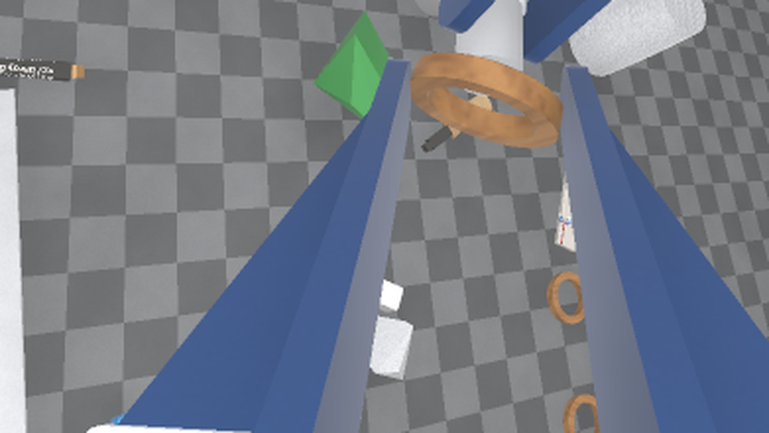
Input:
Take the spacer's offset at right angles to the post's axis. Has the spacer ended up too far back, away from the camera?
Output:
No

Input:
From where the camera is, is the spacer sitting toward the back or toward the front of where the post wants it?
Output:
front

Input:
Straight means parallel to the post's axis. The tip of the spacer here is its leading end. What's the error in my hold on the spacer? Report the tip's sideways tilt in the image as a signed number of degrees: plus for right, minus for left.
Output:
16°

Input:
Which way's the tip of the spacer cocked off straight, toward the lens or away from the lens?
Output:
Toward

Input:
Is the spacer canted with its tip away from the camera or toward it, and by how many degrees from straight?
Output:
Tip toward the camera, 14°
